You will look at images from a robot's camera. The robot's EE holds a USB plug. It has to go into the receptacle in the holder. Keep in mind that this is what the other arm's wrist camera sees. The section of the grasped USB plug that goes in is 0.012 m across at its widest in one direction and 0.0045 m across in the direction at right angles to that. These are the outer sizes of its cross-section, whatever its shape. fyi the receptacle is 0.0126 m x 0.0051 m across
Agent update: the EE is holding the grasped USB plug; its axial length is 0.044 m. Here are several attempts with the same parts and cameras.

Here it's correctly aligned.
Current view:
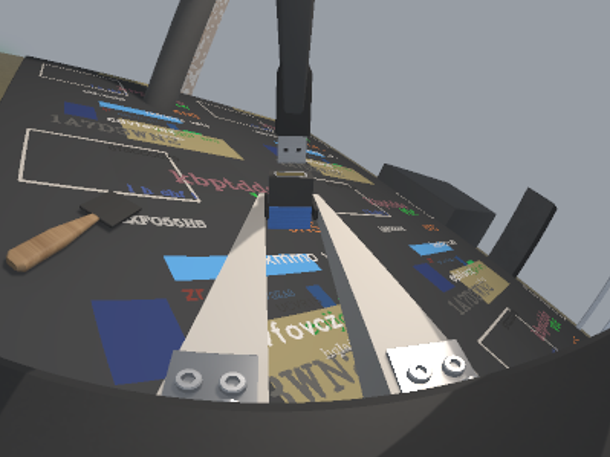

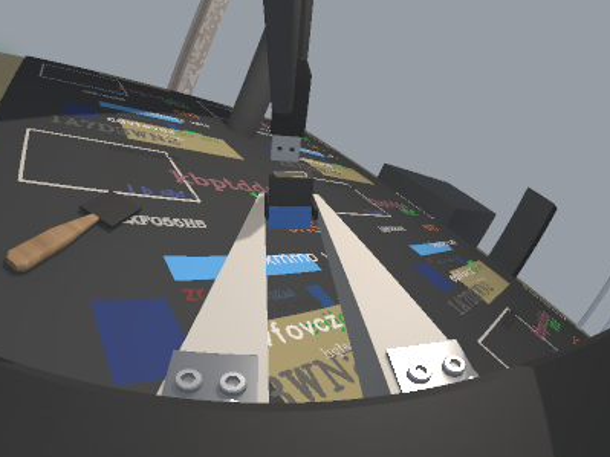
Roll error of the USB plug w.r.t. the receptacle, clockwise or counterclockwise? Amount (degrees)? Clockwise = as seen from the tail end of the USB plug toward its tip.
Counterclockwise, 1°
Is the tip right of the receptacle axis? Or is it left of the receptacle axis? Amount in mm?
Left, 3.2 mm
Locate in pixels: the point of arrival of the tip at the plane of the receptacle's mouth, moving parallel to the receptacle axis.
[283, 172]

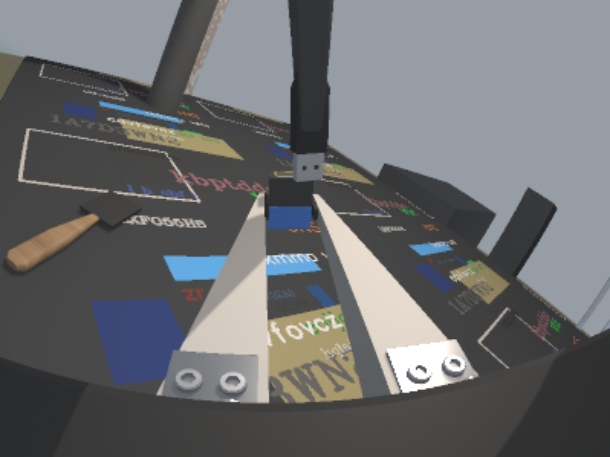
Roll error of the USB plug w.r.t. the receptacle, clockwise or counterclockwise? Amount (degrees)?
Counterclockwise, 16°
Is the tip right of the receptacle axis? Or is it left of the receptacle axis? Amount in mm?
Right, 7.4 mm
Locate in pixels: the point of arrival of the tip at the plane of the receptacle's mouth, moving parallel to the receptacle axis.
[307, 179]

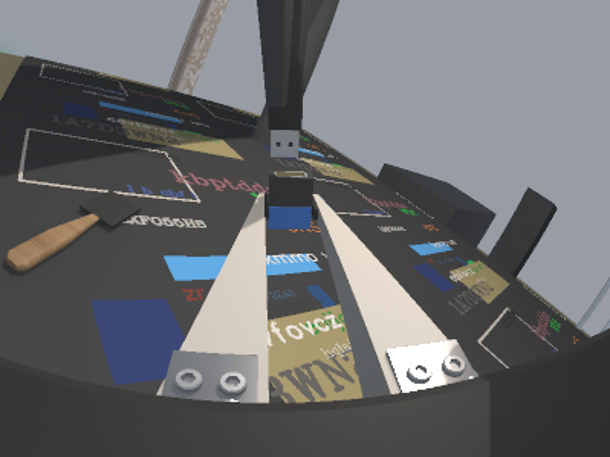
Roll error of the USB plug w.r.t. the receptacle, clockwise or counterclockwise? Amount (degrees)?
Clockwise, 2°
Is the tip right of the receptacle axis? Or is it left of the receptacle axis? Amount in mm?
Left, 3.2 mm
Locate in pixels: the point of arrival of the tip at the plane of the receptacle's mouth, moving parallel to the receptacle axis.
[283, 172]

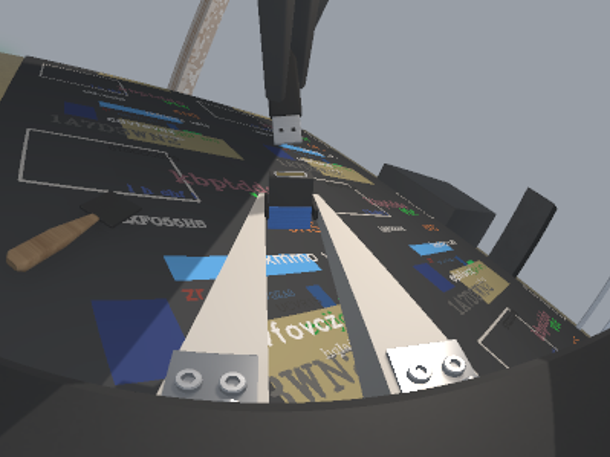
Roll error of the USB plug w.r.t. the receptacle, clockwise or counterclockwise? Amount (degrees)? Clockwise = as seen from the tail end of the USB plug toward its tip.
Clockwise, 3°
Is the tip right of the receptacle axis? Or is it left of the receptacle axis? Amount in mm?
Left, 1.7 mm
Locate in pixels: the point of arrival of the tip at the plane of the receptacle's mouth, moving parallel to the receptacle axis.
[286, 172]

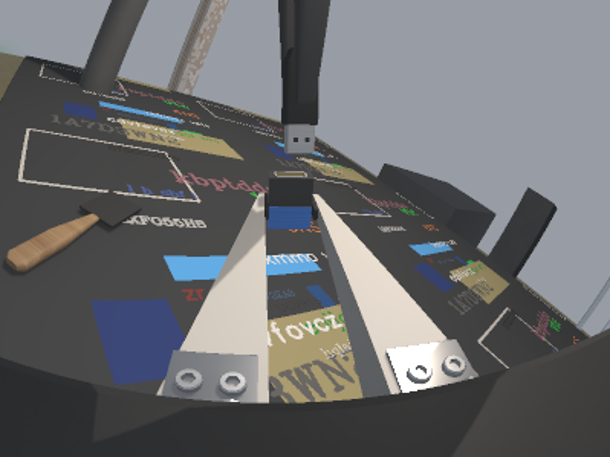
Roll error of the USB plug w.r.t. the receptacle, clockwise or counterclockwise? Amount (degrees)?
Counterclockwise, 15°
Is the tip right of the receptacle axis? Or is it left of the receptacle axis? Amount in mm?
Right, 3.2 mm
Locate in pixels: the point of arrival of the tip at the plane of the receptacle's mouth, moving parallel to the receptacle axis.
[298, 176]

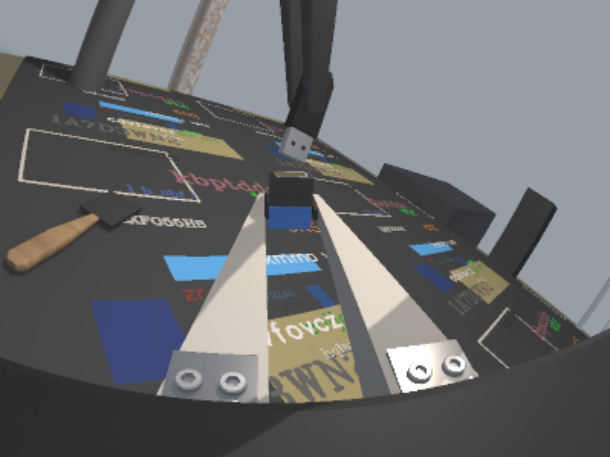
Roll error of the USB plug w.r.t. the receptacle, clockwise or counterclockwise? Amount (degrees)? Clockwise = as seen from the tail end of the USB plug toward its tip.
Counterclockwise, 22°
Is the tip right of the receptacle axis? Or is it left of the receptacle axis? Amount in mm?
0.0 mm
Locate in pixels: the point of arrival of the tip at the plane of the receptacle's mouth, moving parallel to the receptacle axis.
[290, 175]

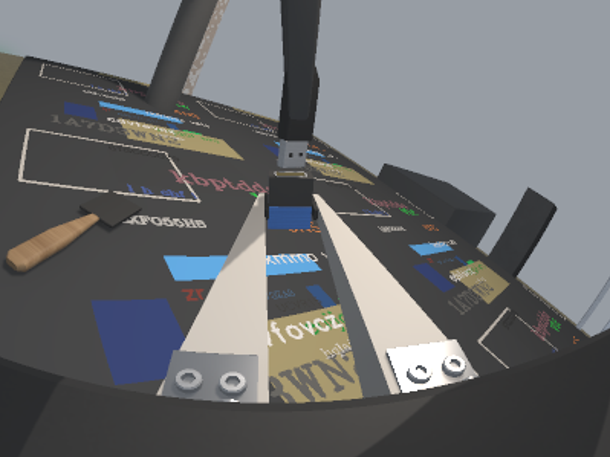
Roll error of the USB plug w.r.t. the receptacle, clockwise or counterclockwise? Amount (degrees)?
Counterclockwise, 32°
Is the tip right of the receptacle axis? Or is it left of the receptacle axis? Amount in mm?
0.0 mm
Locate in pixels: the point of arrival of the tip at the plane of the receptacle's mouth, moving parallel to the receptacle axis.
[290, 174]
